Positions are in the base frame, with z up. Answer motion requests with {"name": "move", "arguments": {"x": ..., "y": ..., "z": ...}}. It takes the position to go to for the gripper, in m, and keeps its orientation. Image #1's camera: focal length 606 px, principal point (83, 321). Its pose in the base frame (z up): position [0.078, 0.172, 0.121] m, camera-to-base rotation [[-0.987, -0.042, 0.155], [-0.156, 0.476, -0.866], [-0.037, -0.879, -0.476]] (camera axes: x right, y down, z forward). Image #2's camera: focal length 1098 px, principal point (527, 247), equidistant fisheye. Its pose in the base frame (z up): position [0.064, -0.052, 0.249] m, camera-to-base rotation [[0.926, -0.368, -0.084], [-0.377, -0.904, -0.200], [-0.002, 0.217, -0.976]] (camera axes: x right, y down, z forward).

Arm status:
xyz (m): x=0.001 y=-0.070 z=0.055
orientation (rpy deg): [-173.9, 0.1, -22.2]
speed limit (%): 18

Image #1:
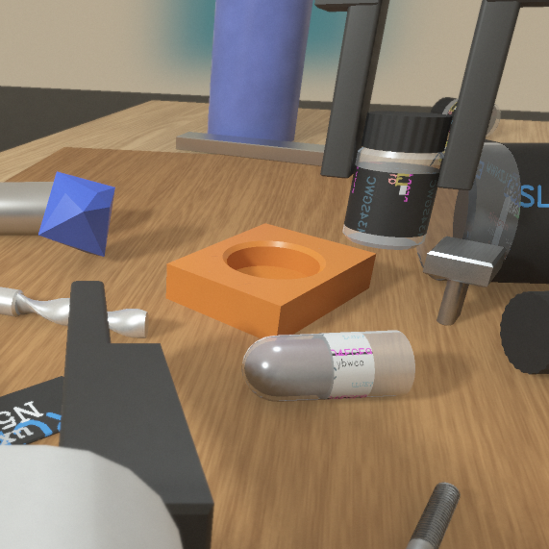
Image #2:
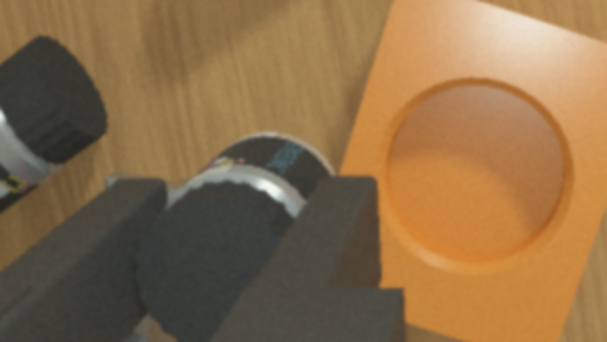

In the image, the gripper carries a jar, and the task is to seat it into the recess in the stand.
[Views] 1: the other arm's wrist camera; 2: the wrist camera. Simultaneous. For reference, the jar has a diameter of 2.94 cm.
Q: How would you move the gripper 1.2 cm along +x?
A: {"name": "move", "arguments": {"x": 0.013, "y": -0.070, "z": 0.055}}
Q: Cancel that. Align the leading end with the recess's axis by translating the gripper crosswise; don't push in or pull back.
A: {"name": "move", "arguments": {"x": 0.039, "y": -0.083, "z": 0.055}}
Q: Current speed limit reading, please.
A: 18%
